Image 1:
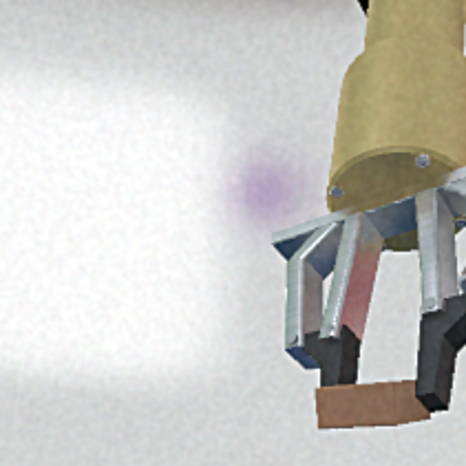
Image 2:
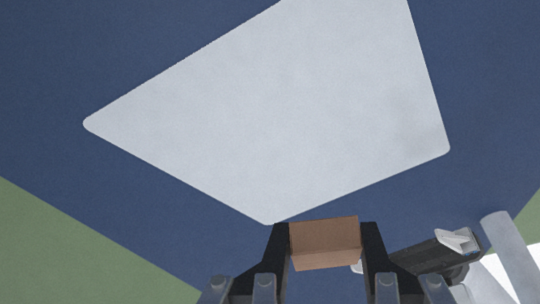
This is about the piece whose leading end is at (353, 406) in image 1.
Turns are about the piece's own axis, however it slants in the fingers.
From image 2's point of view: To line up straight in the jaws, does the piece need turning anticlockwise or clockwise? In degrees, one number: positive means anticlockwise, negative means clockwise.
-6
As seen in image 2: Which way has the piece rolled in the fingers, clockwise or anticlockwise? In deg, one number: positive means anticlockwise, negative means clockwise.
6
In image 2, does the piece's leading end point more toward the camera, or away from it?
away
